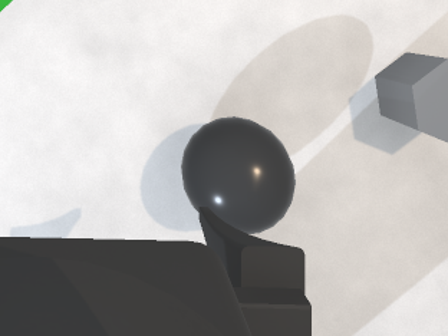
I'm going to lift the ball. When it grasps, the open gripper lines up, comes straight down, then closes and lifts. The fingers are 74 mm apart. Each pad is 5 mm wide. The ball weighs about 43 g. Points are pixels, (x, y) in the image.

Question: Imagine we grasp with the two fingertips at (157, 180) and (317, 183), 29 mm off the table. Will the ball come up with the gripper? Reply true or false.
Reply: true
